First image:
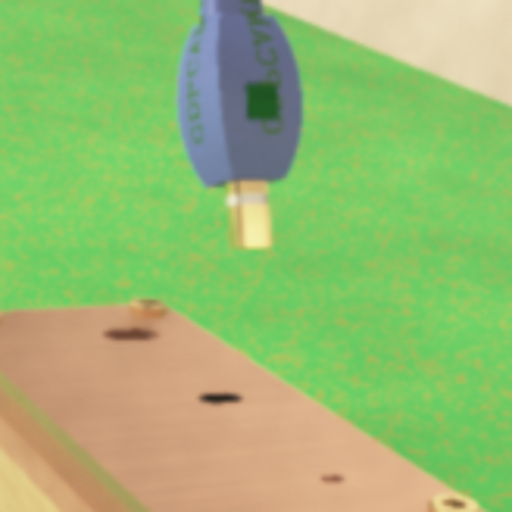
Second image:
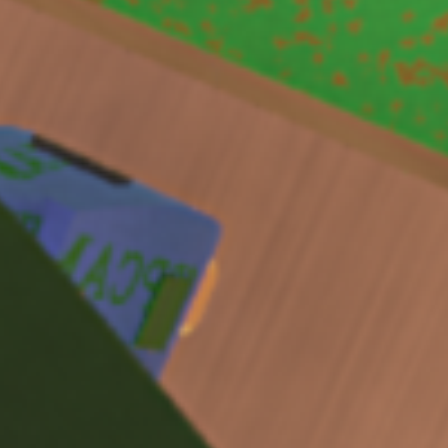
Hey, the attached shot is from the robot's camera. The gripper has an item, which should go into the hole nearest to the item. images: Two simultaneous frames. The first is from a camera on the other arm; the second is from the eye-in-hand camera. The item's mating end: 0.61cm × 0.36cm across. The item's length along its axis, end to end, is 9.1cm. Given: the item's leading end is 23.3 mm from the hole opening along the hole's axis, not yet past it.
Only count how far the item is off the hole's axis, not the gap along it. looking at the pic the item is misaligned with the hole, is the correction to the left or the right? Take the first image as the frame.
to the left
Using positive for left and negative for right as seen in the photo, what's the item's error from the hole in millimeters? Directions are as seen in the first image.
-2.2 mm
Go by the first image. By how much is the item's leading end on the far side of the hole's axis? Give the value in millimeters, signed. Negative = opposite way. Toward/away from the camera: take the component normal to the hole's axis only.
-2.9
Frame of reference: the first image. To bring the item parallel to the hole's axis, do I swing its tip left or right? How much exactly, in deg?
Left, 10°
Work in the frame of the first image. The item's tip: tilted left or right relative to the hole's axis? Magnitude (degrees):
Right, 10°
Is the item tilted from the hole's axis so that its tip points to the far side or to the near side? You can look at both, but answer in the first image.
Near side
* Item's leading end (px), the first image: [251, 248]
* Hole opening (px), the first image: [220, 398]
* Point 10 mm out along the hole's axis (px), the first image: [227, 332]
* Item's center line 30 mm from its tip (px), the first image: [233, 29]
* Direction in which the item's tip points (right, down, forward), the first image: [0.08, 0.99, 0.06]
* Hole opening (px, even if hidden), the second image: [143, 248]
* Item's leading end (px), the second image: [184, 290]
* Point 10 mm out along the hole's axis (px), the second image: [138, 258]
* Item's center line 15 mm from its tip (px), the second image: [97, 272]
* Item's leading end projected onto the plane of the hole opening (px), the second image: [190, 263]
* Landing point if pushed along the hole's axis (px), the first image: [234, 406]
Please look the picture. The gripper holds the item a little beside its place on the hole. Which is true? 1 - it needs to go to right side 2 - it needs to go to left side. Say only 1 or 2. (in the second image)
2
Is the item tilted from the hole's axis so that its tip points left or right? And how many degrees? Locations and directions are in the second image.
Right, 19°
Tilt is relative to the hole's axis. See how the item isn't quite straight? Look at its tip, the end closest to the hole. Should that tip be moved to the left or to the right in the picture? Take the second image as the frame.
Left
